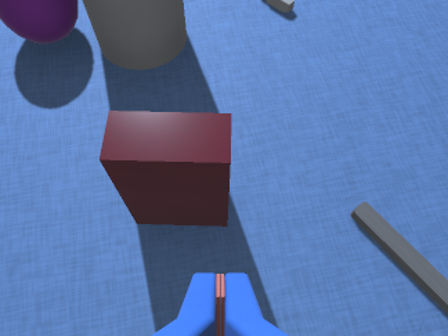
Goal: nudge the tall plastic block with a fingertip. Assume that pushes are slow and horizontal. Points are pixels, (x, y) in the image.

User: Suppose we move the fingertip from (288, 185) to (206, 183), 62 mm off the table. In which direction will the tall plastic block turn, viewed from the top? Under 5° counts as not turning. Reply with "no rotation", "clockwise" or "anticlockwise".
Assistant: clockwise
